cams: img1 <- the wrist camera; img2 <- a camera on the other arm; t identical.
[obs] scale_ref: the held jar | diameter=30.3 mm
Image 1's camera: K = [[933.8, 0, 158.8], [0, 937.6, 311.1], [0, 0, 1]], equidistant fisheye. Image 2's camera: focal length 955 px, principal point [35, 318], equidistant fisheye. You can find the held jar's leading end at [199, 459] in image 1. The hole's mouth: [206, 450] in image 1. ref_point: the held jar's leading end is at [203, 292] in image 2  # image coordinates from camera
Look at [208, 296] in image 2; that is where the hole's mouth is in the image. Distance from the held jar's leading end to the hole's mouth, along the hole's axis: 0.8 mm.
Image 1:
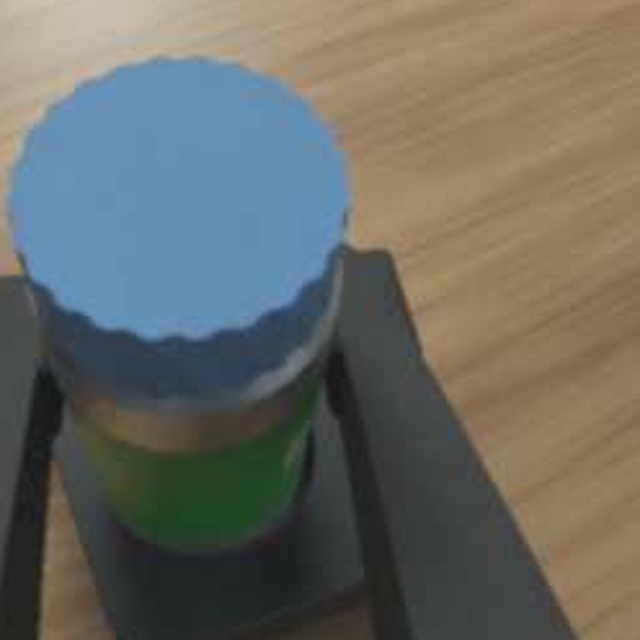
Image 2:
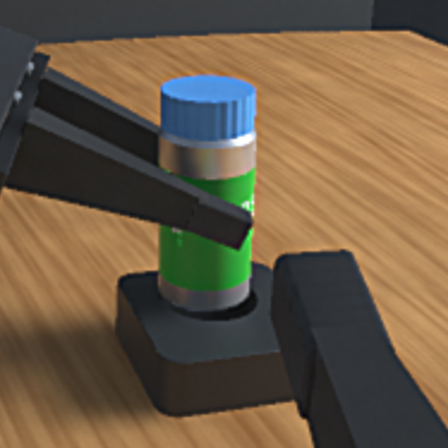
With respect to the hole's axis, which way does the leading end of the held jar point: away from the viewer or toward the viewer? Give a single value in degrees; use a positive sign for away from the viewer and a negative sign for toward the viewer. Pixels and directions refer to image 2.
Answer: 1
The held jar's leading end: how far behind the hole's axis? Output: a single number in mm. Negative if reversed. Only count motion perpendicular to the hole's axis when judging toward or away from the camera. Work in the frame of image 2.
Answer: 1
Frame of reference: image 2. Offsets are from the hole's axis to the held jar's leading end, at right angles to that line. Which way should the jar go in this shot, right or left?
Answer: It should go right.
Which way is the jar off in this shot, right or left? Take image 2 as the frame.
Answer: It's off to the left.
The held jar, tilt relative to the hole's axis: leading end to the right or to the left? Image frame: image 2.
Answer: Right
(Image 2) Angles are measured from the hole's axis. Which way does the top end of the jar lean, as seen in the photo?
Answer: Left
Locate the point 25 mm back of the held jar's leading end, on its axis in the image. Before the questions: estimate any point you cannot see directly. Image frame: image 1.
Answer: [194, 395]
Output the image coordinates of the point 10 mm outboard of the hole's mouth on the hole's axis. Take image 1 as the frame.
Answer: [204, 423]
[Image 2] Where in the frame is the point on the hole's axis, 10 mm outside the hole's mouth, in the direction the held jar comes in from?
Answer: [211, 269]
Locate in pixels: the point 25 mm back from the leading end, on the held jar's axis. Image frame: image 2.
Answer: [205, 224]
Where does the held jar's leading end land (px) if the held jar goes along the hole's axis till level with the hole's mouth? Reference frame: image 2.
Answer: [203, 294]
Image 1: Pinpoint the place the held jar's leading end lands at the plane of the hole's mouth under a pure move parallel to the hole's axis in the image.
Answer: [199, 461]
